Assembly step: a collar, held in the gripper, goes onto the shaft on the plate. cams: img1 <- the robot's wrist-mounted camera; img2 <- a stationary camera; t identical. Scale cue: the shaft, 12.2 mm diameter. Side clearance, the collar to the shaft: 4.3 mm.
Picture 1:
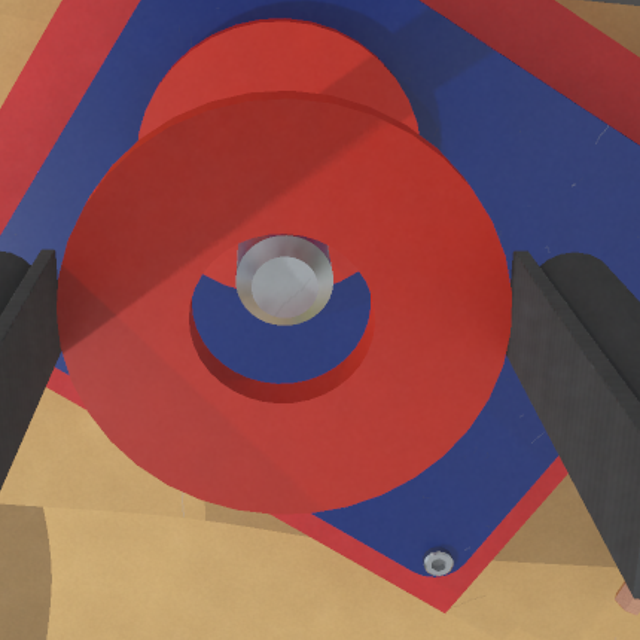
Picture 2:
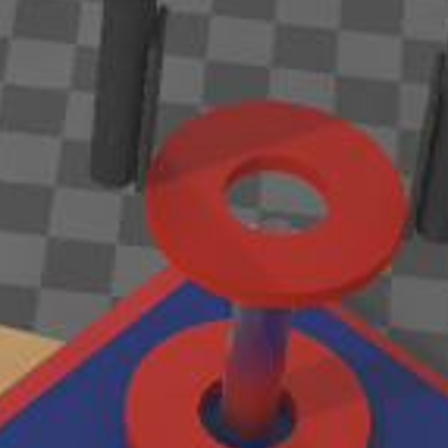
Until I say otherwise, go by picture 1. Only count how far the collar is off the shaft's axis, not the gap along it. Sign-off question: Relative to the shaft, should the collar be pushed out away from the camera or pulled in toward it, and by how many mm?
Out away from the camera, 0.7 mm

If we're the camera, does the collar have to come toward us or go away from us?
away from us
